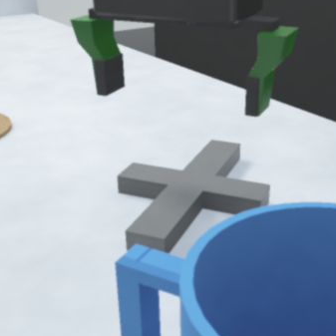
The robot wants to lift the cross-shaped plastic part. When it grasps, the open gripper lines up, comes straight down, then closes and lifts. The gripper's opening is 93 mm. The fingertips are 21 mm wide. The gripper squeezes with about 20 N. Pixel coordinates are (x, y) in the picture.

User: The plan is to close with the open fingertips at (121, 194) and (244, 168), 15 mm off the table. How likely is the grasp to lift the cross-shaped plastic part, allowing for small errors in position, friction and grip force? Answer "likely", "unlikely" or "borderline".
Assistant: borderline
